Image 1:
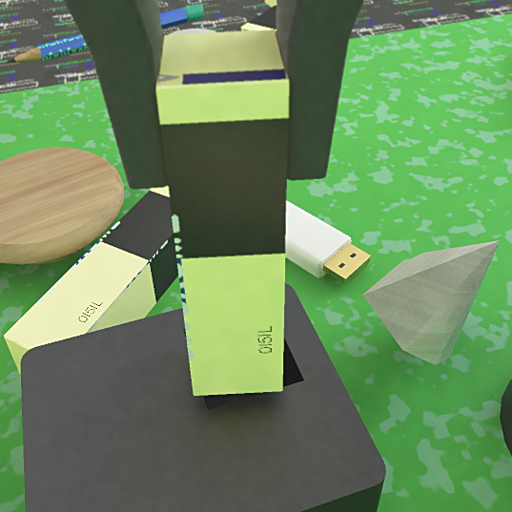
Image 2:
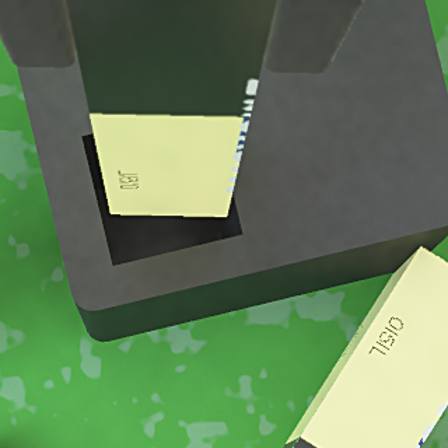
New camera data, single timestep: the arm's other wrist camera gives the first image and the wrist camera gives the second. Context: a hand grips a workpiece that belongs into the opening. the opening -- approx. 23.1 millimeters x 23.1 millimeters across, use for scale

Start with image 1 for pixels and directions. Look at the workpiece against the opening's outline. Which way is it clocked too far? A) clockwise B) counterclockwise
A
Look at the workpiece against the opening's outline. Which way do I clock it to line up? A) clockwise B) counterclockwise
B
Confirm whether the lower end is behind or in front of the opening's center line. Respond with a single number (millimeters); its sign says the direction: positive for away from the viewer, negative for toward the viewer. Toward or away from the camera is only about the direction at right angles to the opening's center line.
-3
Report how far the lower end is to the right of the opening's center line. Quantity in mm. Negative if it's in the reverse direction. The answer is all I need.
-1
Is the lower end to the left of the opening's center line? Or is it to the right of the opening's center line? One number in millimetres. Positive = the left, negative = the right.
1
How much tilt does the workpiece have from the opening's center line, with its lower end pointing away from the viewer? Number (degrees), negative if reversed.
-2
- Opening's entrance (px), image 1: [241, 353]
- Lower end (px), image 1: [236, 357]
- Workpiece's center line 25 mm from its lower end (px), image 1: [232, 281]
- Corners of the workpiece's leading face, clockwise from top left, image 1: [194, 326], [274, 322], [282, 391], [193, 396]
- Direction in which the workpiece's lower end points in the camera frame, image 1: [0.04, 0.82, 0.58]
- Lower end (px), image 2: [170, 157]
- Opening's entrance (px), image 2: [162, 185]
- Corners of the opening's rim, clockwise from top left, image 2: [81, 136], [211, 104], [243, 234], [112, 266]
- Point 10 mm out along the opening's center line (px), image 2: [162, 162]
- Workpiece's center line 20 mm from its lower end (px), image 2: [170, 107]
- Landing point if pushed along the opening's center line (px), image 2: [170, 165]
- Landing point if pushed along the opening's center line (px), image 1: [236, 366]
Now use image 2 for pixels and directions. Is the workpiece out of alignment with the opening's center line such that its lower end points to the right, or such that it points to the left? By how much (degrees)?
0 degrees
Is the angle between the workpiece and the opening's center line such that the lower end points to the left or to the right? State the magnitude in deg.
0 degrees
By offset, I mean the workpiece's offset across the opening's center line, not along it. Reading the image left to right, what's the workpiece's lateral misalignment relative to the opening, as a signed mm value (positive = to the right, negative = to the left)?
+1 mm
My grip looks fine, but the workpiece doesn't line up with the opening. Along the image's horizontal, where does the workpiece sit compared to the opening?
To the right of it.
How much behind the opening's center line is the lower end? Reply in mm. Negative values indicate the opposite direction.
3
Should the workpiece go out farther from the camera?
No
